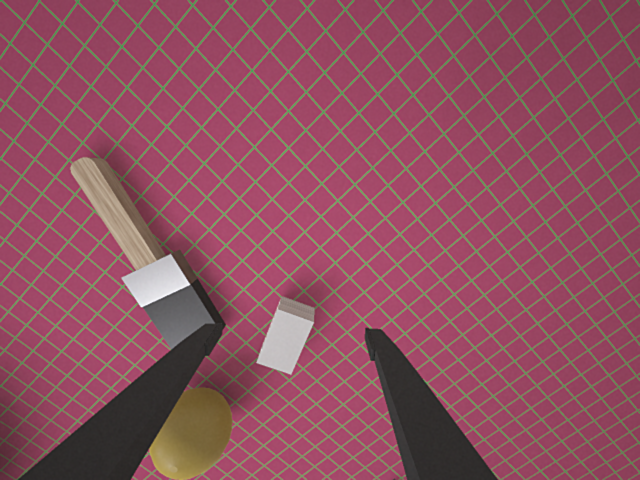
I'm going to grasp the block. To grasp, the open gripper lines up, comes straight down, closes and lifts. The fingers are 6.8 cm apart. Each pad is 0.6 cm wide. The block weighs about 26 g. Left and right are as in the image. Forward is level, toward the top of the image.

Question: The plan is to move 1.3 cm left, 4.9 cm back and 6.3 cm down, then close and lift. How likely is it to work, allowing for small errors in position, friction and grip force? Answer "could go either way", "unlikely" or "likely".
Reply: could go either way

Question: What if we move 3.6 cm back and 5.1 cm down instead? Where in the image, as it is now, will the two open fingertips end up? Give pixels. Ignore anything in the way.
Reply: [252, 334] and [350, 337]
